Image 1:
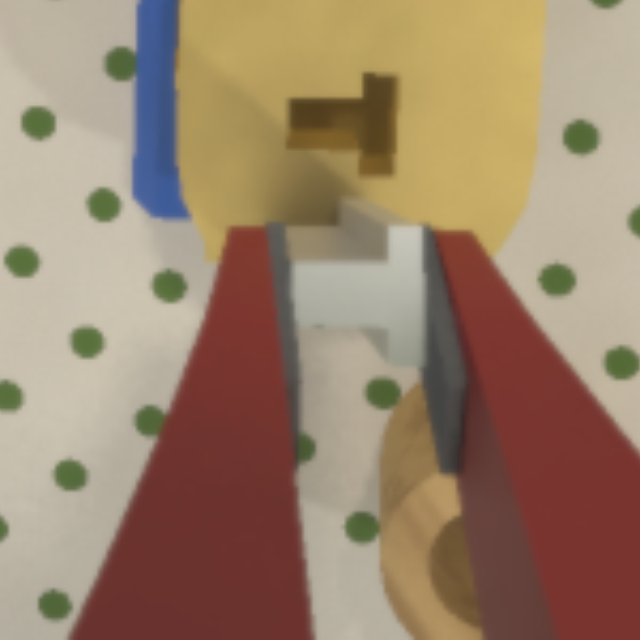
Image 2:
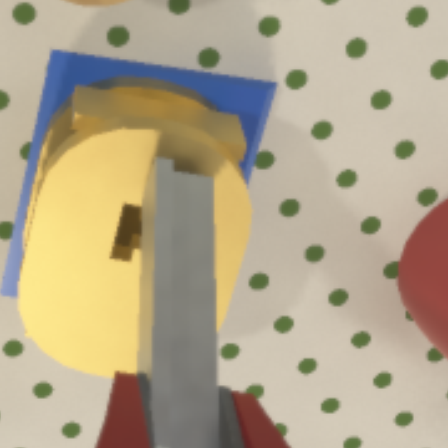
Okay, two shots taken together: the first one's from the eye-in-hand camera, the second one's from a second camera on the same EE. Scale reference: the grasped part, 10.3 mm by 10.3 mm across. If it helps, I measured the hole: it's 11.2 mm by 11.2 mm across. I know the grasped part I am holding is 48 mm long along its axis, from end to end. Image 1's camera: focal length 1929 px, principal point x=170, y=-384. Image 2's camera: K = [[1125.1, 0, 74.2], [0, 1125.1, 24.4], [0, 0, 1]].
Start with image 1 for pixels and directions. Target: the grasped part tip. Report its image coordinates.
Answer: x=316, y=250
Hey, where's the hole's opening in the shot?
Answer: x=342, y=124
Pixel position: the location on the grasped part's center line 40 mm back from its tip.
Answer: x=348, y=285
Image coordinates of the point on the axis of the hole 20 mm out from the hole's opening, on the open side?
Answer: x=361, y=217
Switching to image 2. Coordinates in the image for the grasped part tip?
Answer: x=179, y=181
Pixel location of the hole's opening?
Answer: x=148, y=236
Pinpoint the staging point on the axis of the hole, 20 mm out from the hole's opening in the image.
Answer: x=155, y=305
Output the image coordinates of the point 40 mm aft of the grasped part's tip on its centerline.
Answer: x=178, y=409
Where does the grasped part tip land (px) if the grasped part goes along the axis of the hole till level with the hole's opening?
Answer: x=178, y=174
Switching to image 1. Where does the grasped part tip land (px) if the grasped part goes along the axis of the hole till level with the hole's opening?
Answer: x=314, y=240
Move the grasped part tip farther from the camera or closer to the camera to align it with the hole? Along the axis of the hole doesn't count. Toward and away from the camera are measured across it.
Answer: Closer
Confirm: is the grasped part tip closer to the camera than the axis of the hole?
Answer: No
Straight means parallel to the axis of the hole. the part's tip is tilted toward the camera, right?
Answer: no
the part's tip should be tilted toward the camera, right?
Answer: yes
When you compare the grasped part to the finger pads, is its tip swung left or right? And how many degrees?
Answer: Right, 1°
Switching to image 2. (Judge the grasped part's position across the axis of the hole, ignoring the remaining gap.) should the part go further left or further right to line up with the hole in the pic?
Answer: further left
